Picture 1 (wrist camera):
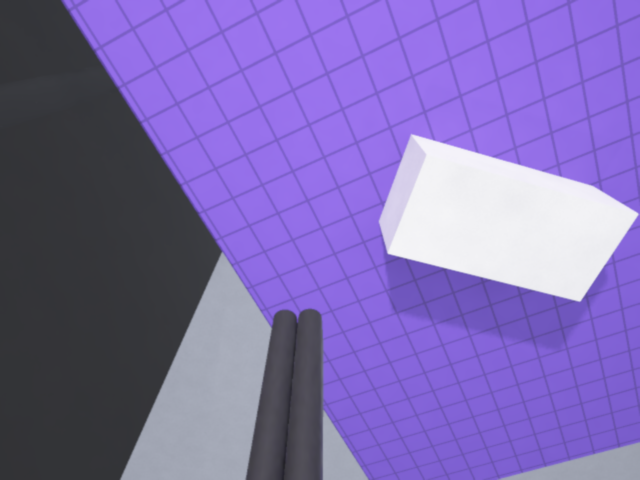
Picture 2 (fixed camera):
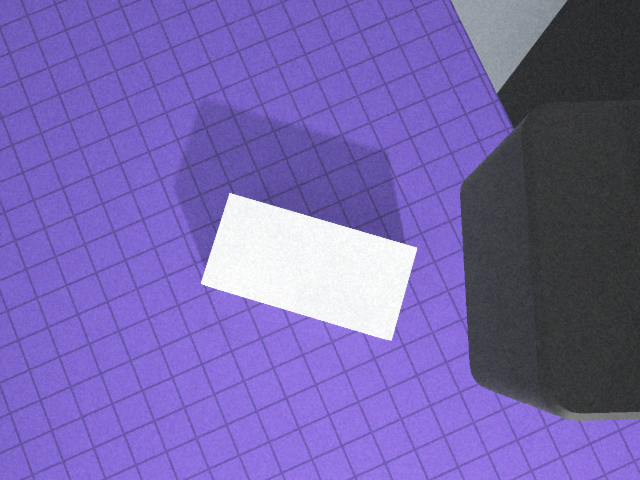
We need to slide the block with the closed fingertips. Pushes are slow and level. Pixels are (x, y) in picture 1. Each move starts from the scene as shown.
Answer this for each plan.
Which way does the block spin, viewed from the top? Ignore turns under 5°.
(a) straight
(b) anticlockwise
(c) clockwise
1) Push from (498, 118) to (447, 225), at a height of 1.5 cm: b
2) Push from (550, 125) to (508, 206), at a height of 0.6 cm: c
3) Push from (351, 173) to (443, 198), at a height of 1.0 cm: a
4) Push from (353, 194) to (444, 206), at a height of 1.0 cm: a
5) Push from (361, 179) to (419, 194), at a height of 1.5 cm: a
